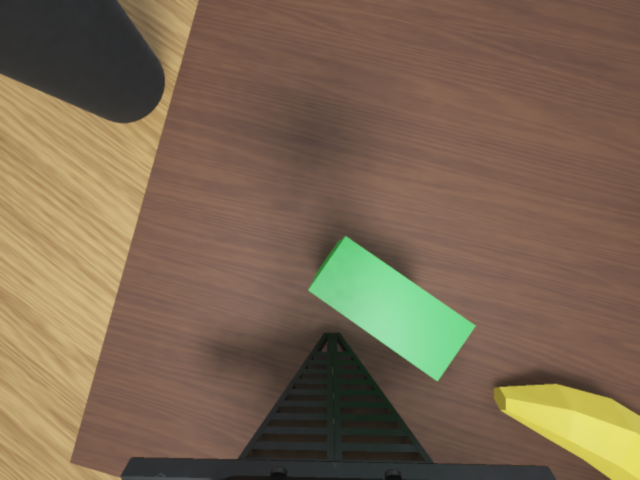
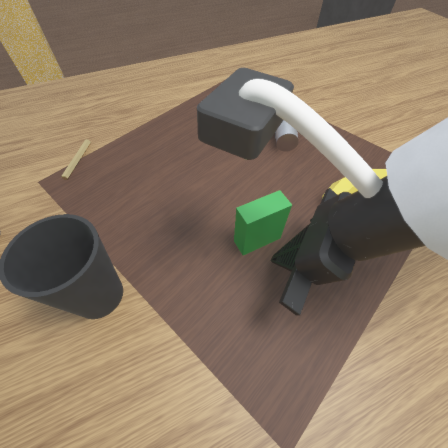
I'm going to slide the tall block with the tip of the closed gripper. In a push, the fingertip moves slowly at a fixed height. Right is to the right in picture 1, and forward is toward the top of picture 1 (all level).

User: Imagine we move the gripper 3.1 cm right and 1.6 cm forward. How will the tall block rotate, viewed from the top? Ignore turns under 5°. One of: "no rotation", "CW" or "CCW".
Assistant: CCW

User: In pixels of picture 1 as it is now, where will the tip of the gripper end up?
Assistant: (389, 305)

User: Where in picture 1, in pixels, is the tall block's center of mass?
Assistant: (374, 292)

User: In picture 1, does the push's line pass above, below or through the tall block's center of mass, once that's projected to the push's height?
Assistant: Below it

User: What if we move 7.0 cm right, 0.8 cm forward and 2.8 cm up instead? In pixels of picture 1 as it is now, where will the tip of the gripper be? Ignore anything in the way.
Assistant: (495, 338)
